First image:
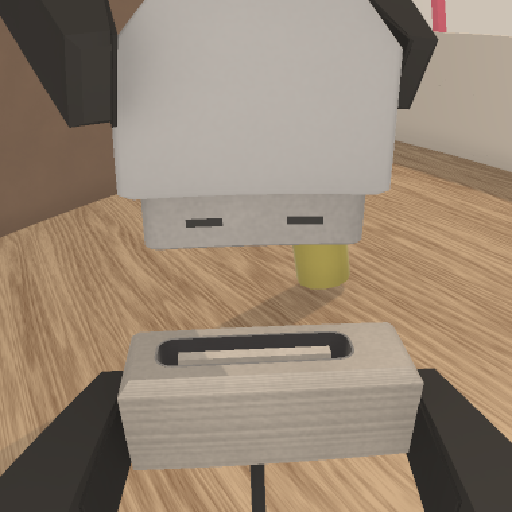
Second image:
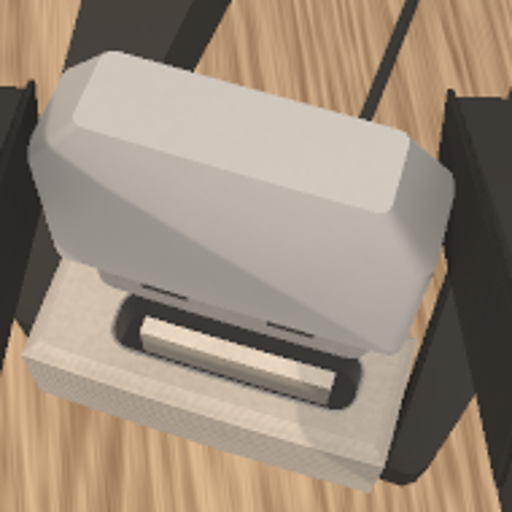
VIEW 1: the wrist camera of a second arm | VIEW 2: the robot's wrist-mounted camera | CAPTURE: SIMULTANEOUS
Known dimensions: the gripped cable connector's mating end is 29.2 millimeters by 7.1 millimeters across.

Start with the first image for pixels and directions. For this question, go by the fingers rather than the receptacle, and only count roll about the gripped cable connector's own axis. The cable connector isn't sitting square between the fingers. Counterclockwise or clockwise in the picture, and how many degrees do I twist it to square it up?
Counterclockwise, 17°

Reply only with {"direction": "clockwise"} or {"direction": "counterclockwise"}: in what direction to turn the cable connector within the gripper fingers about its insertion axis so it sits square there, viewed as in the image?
{"direction": "counterclockwise"}

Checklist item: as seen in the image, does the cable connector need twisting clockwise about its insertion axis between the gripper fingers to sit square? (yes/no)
No
